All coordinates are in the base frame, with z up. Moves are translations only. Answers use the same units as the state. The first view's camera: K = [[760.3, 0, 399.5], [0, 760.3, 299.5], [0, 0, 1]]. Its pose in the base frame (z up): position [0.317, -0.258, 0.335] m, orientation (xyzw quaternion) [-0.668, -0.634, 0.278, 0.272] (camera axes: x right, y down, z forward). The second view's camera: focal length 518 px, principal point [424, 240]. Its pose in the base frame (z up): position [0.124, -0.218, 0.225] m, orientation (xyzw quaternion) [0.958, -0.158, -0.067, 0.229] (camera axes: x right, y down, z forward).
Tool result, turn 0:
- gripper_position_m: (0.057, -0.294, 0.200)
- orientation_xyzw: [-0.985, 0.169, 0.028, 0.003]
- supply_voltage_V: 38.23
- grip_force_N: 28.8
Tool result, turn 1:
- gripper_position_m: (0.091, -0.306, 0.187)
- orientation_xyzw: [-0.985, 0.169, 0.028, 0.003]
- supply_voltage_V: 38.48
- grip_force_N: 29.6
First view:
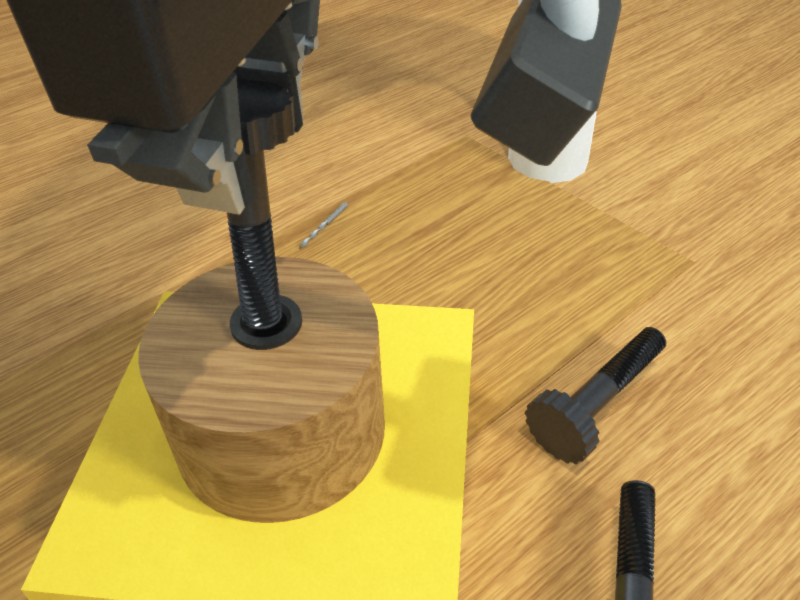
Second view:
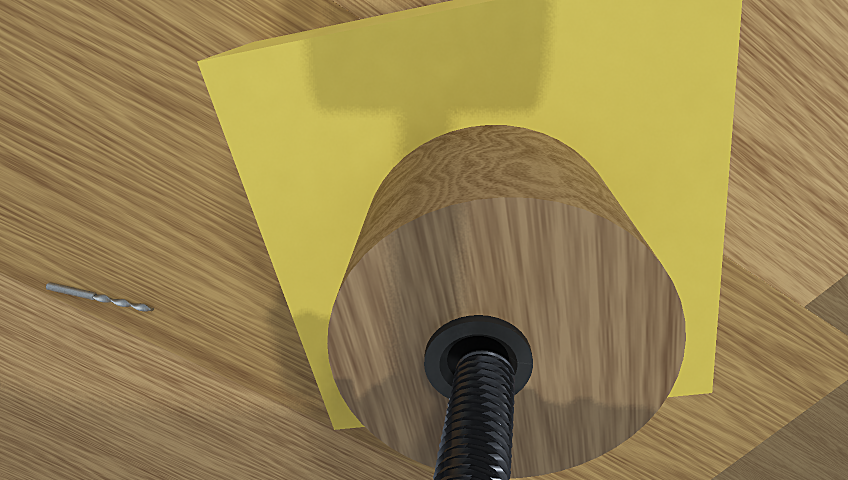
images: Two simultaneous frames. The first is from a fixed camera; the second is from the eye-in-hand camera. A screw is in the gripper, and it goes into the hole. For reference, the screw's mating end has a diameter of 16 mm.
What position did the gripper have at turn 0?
(0.057, -0.294, 0.200)

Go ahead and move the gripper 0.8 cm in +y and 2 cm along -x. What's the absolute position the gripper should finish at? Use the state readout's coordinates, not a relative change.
(0.071, -0.298, 0.187)

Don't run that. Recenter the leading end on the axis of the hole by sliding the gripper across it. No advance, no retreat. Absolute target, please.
(0.089, -0.305, 0.187)
